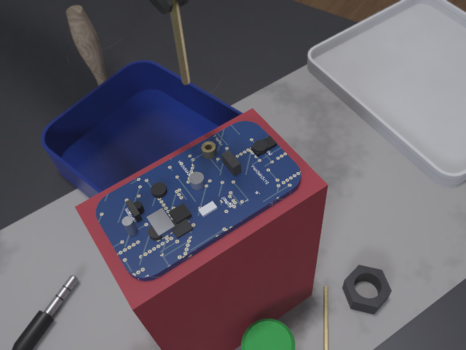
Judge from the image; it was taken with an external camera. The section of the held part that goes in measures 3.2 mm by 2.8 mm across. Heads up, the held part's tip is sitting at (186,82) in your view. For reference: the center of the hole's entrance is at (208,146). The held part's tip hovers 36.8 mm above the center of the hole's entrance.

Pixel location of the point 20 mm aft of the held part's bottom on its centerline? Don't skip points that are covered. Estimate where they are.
(179,40)

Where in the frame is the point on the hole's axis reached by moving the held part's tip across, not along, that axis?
(196,87)

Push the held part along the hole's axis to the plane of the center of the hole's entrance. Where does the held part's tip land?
(199,141)

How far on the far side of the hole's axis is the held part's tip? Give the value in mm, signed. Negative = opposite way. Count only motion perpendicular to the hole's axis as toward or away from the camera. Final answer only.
4.0

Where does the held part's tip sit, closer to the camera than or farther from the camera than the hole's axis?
Farther

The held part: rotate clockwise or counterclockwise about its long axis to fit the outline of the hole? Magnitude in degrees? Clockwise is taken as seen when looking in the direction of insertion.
Unclear from this view: probably between 39° clockwise and 3° counterclockwise. I'd look again from closer, or from another side.

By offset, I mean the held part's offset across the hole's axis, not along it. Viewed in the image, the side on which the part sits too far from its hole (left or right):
Left

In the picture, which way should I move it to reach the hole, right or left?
right

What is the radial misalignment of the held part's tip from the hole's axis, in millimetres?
5.4
